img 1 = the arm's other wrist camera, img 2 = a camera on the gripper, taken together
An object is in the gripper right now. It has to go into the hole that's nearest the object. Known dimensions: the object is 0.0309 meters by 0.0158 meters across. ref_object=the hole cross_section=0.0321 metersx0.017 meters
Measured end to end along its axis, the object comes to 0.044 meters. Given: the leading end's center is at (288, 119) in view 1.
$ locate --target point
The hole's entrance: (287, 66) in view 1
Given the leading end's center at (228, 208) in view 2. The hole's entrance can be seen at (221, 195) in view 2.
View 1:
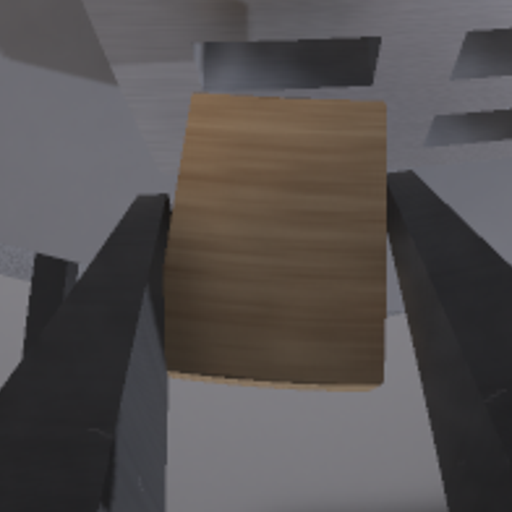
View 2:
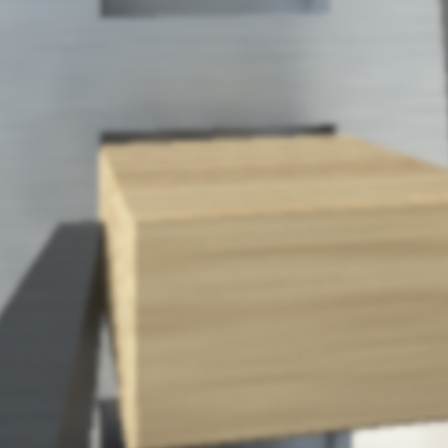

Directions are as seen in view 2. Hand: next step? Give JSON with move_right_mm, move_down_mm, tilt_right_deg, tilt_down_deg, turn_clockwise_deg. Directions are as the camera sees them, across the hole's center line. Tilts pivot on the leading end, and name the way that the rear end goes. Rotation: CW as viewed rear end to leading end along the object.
{"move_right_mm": 0.0, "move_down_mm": 0.0, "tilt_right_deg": -5, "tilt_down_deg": -1, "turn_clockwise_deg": 0}
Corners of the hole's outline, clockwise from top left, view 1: (190, 42), (382, 36), (372, 85), (202, 91)
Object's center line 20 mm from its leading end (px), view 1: (280, 231)
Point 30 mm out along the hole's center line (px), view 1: (291, 229)
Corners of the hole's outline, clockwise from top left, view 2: (99, 132), (336, 124), (343, 258), (98, 270)
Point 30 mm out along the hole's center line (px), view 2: (247, 240)
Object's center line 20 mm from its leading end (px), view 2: (265, 244)
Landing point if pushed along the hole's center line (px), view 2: (221, 195)
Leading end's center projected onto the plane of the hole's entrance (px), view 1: (287, 66)
